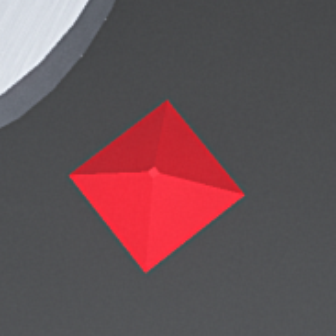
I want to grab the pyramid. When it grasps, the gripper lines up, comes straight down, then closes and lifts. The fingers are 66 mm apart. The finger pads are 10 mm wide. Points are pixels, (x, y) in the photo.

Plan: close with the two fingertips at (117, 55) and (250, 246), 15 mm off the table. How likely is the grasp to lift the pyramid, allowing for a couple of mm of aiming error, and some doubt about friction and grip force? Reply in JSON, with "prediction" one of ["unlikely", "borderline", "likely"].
{"prediction": "unlikely"}
